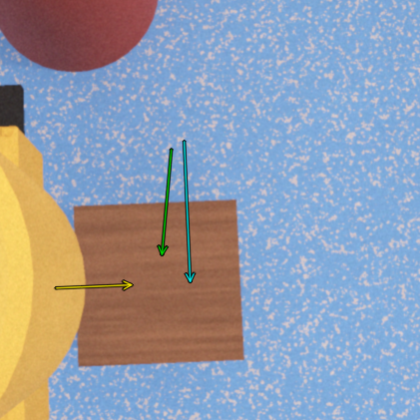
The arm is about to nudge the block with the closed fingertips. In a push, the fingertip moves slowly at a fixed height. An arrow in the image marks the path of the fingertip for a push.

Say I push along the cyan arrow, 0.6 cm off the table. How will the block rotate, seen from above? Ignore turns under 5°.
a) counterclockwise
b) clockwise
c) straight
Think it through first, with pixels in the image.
The push goes from (184, 141) to (190, 281).
In the image, it goes mostly down.
The center of mass is at (159, 283).
The push's line passes right of the center of mass.
Pushing down, right of the center of mass, turns it clockwise.
Answer: b
